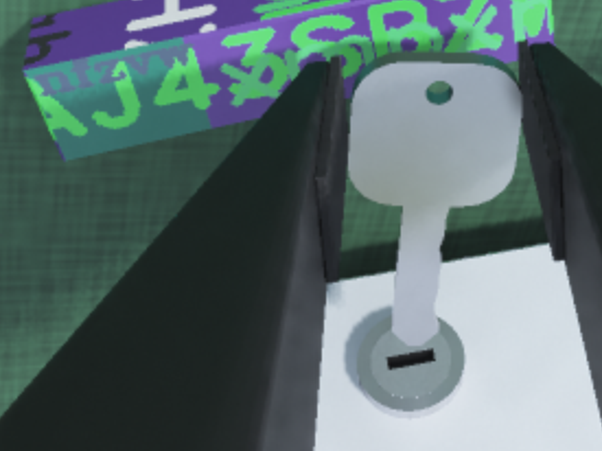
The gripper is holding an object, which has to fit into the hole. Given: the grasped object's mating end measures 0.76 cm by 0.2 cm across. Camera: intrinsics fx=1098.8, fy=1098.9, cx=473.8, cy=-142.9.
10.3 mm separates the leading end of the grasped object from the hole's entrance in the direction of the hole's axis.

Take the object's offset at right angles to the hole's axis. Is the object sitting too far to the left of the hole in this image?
No
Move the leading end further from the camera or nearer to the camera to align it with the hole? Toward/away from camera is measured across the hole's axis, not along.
further
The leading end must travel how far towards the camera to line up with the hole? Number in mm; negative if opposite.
-3.5
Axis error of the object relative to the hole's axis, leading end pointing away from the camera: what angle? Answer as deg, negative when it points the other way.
-11
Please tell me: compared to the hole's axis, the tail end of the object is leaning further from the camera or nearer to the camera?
further
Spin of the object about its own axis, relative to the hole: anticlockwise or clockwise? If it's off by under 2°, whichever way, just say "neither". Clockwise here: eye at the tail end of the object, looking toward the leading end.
clockwise
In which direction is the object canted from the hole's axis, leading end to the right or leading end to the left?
left
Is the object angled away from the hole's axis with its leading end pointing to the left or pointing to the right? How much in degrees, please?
7° left
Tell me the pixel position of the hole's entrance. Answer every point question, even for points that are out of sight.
(411, 359)
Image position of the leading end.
(414, 340)
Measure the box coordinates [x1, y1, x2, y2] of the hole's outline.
[386, 348, 435, 370]
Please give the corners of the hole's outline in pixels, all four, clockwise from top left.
(386, 357), (433, 348), (435, 361), (388, 370)
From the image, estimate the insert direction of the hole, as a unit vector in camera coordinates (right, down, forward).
[0.00, 0.84, 0.54]
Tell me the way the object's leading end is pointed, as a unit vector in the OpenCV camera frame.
[-0.09, 0.93, 0.35]
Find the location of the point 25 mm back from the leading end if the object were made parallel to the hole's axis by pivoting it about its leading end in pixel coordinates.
(408, 239)
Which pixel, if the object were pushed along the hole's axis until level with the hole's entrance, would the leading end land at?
(415, 378)
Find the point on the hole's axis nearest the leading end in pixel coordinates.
(409, 321)
